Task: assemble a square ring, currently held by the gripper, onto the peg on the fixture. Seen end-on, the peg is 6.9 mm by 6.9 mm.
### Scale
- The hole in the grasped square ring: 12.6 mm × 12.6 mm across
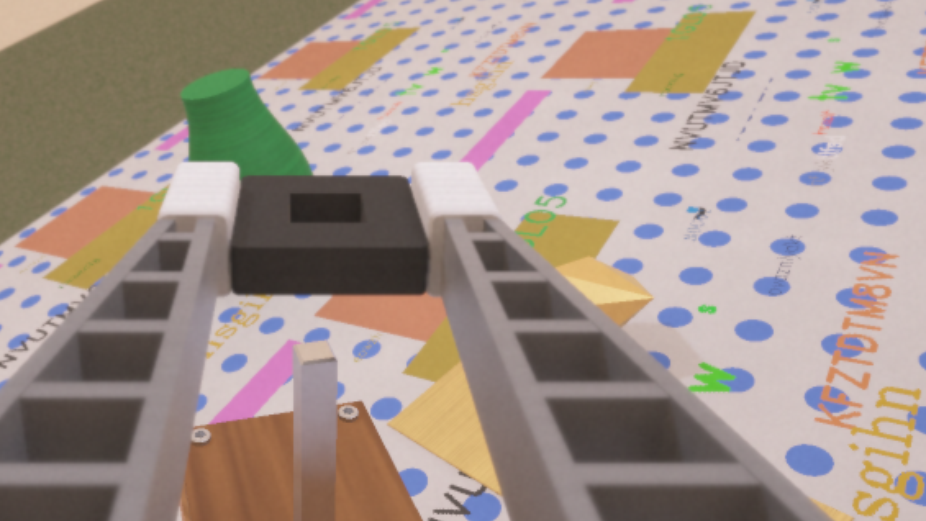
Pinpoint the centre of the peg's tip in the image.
(315,350)

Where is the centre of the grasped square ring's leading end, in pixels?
(326,253)

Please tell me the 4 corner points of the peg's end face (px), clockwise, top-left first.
(296,344), (325,340), (334,357), (303,361)

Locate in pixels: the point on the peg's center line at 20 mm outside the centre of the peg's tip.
(315,255)

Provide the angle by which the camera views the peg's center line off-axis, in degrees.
56.5°

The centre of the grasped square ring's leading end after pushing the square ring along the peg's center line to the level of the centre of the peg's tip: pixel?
(324,364)

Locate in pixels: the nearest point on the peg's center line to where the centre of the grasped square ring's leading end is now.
(315,241)

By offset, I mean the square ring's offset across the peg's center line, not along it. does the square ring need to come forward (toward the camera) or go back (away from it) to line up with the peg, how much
back, 5 mm

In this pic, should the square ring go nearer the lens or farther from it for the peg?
Farther

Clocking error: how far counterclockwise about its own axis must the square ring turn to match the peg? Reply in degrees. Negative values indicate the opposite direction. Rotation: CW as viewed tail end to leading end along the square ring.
+13.8

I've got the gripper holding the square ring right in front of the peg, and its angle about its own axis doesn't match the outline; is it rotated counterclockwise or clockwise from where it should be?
It's rotated 13.8° clockwise from where it should be.
